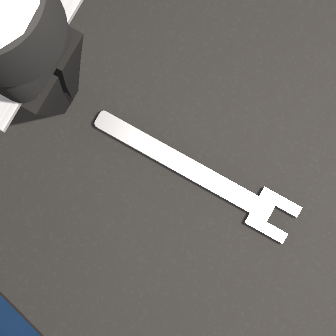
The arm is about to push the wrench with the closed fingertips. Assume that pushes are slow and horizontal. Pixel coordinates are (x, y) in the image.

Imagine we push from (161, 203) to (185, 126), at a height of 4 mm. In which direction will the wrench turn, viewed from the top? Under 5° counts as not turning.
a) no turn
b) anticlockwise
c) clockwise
c
